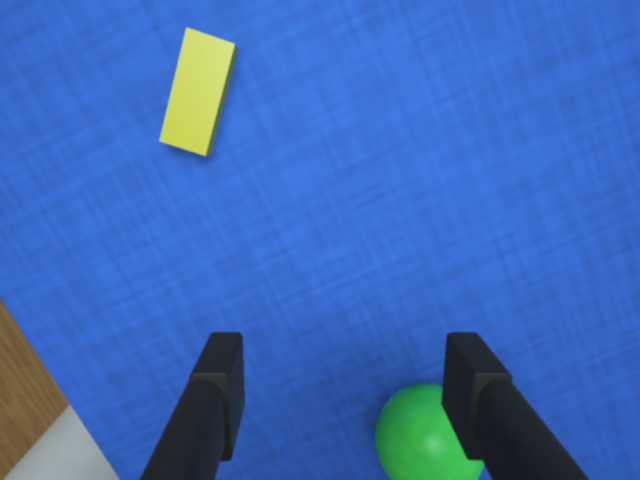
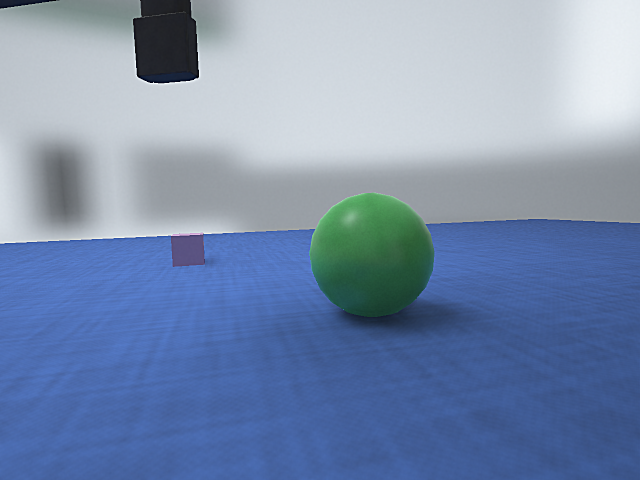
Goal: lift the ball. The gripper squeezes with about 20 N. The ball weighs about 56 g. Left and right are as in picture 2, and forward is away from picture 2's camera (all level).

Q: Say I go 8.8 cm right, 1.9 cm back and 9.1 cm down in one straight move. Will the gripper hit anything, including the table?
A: Yes
